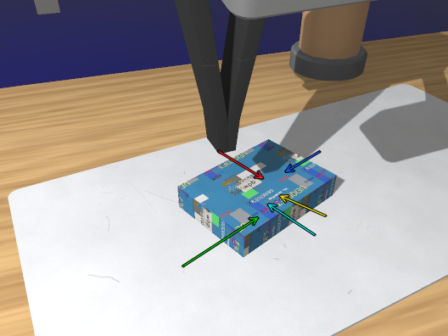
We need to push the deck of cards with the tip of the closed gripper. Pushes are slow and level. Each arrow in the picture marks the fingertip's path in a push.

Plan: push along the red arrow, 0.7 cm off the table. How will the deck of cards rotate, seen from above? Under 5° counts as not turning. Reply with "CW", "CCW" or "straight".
CW
